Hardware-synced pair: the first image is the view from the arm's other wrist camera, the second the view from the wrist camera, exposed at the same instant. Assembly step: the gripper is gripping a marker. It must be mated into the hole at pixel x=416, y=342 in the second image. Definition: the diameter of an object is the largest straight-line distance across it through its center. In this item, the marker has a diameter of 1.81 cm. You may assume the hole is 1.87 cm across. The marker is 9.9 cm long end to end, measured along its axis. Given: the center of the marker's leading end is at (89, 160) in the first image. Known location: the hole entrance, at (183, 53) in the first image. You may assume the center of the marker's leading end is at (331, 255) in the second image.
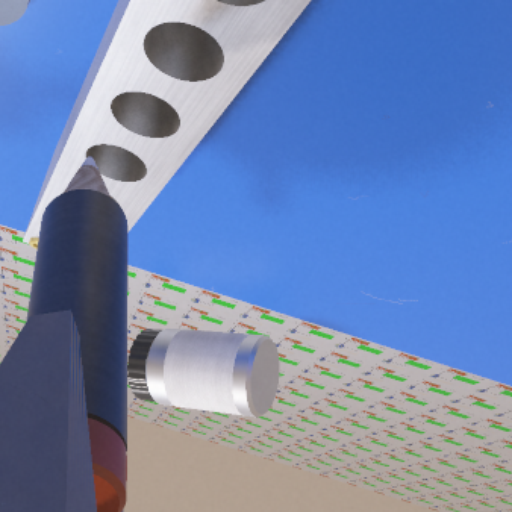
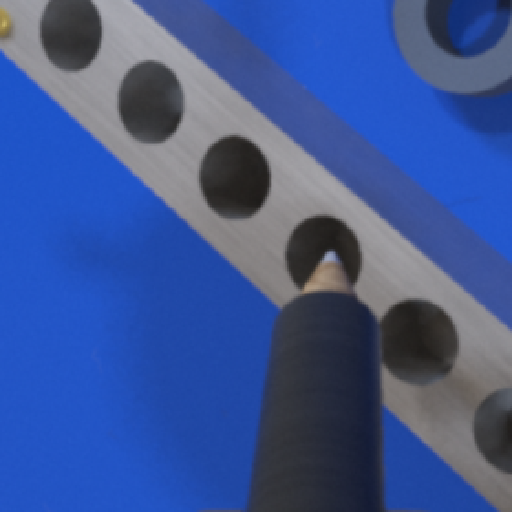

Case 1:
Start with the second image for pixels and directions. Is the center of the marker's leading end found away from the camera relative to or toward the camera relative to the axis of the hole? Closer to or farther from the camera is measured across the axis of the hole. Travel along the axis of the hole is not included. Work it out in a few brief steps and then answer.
The second image: leading end at (331, 255), hole at (416, 342)
The first image: leading end at (89, 160), hole at (183, 53)
Let g be the gap along the axis, d the offset away from the second image's camera, and s the offset downward in the second image
s ≈ -21.7 mm
In the second image it looks 7.8 mm out along the axis: 0.4 g + 0.91 d + 0.12 s = 7.8
In the first image it looks 28.7 mm out along the axis: 0.78 g + 0.42 d - 0.46 s = 28.7
Solving: g = 23.4 mm, d = 1.2 mm
Answer: Away

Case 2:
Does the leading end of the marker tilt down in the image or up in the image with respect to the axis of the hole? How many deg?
30 degrees up

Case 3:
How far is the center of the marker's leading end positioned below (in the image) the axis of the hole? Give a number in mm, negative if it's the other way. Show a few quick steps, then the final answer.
Leading end at (331, 255), hole at (416, 342)
Gap along the axis ≈ 23.2 mm
Pushed straight in, it lands at (380, 246)
Its miss has a component of 102.9 px up in the image
Scale that way ≈ 4.75 px/mm
Offset = 102.9 / 4.75 = 21.7 mm
Answer: -21.7

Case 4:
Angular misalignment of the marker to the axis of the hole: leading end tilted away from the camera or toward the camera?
Away

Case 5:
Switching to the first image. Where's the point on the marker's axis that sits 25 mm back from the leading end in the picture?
(85, 218)

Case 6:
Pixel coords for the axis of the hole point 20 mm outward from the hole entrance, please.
(160, 127)

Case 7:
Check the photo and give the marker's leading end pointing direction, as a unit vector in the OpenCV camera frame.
[0.00, -0.69, 0.72]

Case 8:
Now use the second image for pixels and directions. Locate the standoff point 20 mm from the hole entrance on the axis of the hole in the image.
(379, 359)

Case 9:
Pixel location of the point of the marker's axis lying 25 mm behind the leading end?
(327, 326)

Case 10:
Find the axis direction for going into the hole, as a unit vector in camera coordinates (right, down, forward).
[0.43, -0.19, 0.88]

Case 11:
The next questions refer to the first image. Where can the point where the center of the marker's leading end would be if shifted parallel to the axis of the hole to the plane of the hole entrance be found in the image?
(116, 79)

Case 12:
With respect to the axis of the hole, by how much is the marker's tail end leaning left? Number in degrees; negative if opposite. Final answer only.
-8

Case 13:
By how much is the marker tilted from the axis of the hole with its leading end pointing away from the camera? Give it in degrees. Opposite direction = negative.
32

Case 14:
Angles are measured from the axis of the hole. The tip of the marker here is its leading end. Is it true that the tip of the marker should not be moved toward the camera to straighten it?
No
